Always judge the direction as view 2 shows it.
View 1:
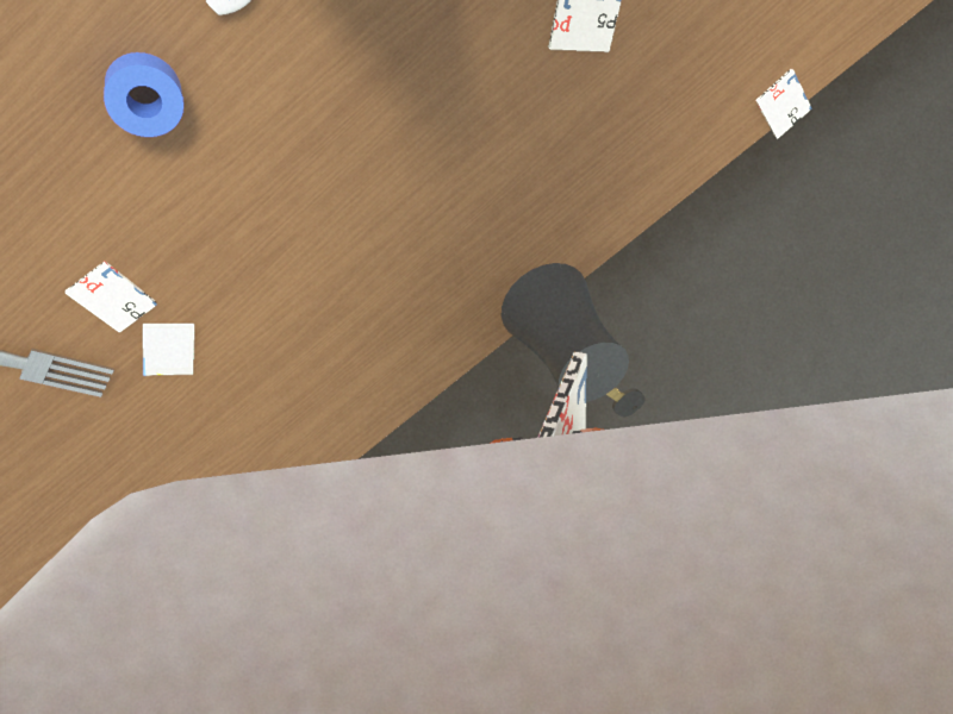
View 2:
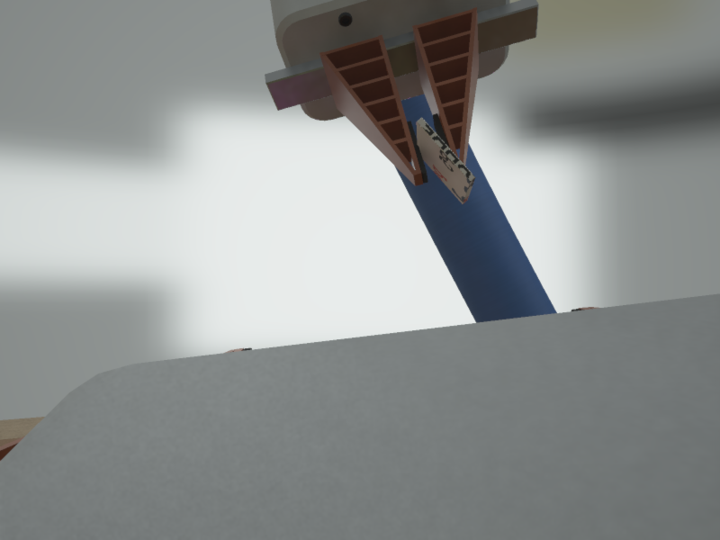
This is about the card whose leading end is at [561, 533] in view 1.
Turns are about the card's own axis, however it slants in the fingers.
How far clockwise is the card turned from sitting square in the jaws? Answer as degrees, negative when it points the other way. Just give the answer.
-25.8

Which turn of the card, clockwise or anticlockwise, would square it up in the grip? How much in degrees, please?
clockwise, 25.8°
